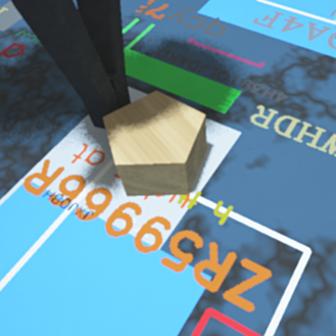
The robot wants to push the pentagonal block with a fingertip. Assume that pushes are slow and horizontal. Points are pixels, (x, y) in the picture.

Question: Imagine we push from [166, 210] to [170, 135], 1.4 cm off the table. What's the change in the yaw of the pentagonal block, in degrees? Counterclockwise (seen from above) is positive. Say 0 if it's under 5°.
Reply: 29

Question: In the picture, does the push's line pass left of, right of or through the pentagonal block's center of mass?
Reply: Right of it

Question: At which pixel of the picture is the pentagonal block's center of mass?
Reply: [156, 146]

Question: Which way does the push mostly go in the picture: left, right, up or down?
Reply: up
